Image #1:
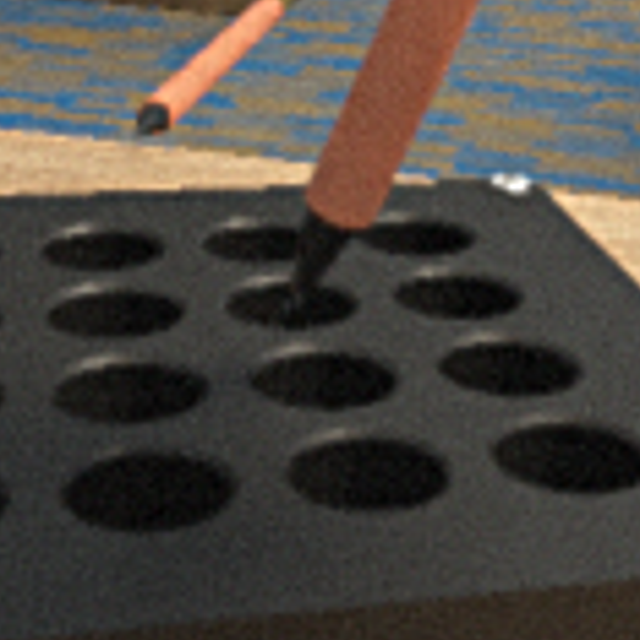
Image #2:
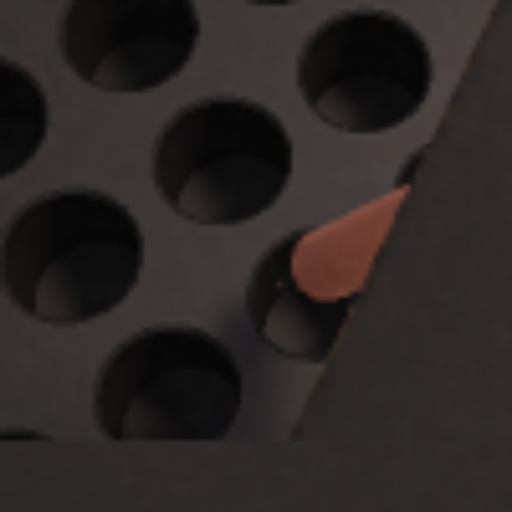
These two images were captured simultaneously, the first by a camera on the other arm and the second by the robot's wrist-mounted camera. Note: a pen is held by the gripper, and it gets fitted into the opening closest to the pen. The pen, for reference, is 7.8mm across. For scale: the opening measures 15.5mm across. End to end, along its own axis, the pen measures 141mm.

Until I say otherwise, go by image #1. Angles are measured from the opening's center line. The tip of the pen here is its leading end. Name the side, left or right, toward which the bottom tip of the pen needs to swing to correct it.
right

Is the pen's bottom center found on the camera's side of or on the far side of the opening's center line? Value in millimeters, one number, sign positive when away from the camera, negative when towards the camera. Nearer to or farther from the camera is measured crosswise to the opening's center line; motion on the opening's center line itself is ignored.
1.1

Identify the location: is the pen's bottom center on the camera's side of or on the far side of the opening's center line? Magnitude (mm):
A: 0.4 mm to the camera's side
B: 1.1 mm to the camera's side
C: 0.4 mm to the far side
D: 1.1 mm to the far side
D

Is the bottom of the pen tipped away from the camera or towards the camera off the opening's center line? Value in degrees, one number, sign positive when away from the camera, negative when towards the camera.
13

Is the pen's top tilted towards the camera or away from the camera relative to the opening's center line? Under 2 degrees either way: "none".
towards

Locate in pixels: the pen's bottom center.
(290, 311)

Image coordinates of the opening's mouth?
(324, 375)

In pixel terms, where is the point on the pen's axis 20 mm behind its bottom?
(359, 161)

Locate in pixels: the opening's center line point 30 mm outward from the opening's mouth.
(334, 107)

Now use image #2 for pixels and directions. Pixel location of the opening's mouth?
(318, 293)

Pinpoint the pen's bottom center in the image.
(280, 285)

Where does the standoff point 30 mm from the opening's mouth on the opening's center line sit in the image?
(308, 230)

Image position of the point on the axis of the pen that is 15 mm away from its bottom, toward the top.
(327, 264)

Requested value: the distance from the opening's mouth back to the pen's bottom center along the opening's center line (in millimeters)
6.9

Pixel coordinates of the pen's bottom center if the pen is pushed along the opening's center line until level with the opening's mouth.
(283, 298)

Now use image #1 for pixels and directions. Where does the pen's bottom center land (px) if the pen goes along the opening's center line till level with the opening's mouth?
(288, 370)

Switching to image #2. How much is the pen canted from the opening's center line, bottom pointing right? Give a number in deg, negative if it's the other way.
-23

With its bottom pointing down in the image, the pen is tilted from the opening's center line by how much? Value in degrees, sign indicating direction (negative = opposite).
-2
